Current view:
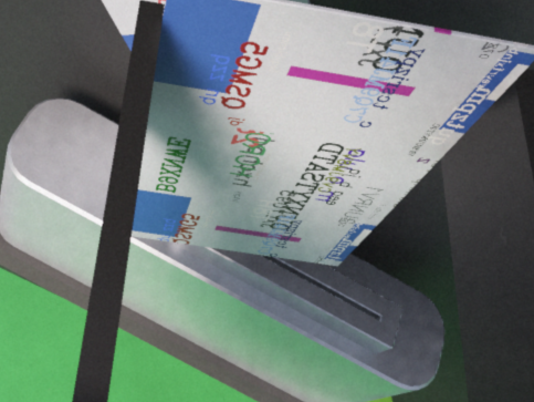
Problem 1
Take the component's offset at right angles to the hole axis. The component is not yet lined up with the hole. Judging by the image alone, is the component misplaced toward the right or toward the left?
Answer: Toward the left
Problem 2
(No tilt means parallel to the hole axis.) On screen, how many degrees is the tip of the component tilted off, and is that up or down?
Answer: 4°, down
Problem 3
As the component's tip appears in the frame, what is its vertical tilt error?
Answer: Tip tilted down
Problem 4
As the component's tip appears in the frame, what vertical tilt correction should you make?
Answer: Tip tilted up
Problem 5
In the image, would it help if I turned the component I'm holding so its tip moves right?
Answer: No
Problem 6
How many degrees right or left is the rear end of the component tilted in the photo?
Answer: 8° left.
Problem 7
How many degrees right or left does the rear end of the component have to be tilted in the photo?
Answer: 8° right.
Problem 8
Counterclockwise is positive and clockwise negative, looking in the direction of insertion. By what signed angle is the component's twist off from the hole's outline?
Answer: +18°
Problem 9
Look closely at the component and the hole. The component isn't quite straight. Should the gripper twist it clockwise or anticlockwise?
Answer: clockwise
